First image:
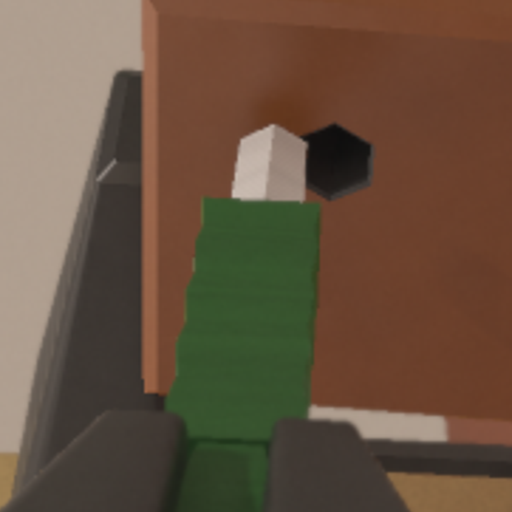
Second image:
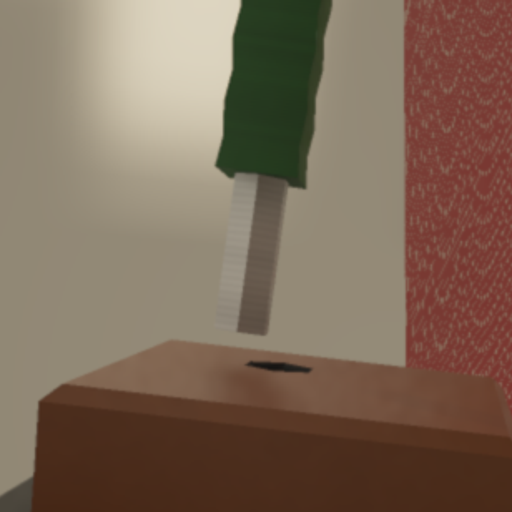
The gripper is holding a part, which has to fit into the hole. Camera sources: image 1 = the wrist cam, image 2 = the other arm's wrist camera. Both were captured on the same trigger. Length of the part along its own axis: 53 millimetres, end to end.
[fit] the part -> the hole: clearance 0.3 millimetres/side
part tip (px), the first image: (273, 156)
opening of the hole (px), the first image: (332, 162)
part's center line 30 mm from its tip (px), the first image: (242, 402)
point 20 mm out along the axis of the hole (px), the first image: (311, 336)
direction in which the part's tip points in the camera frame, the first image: [0.02, -0.50, 0.87]
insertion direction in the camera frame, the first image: [0.05, -0.57, 0.82]
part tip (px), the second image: (241, 332)
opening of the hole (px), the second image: (279, 366)
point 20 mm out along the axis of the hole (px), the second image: (301, 138)
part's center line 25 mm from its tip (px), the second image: (279, 53)
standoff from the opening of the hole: 2 mm
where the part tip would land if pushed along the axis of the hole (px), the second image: (238, 359)
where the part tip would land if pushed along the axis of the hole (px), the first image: (276, 137)

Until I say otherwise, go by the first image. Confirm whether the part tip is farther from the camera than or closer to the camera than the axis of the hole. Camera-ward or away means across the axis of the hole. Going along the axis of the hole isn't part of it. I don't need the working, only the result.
closer

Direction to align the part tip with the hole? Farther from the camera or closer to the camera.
farther

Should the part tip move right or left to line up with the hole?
right

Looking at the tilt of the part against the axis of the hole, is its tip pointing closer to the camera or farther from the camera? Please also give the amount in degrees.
farther, 5.5°

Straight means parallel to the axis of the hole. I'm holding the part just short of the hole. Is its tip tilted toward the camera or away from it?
Away from the camera.

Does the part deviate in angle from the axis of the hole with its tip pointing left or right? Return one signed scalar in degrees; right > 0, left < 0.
-1.2

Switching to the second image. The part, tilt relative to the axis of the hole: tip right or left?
left

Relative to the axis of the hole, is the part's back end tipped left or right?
right

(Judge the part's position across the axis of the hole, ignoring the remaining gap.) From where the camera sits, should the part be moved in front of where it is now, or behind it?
in front
